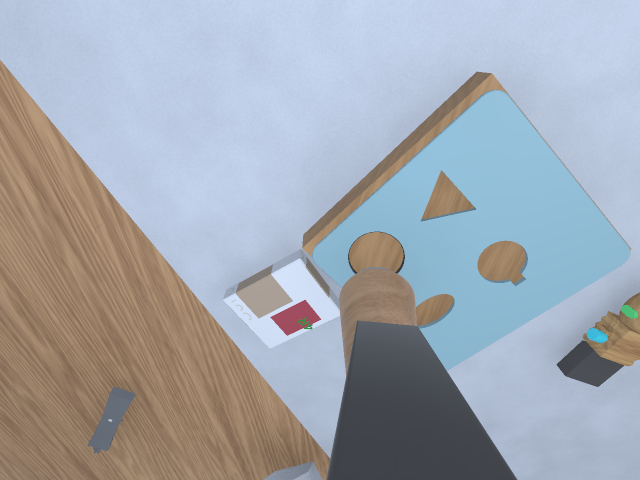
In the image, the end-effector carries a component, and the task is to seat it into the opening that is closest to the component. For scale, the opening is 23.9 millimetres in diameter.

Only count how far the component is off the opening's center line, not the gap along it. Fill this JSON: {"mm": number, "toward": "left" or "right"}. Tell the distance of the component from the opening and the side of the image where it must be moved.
{"mm": 1.3, "toward": "right"}
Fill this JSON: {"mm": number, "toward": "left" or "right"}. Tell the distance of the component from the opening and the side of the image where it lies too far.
{"mm": 1.3, "toward": "left"}
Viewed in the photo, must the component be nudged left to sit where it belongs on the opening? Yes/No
No
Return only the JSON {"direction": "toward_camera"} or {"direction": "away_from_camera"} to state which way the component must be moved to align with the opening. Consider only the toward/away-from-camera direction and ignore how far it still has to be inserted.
{"direction": "toward_camera"}
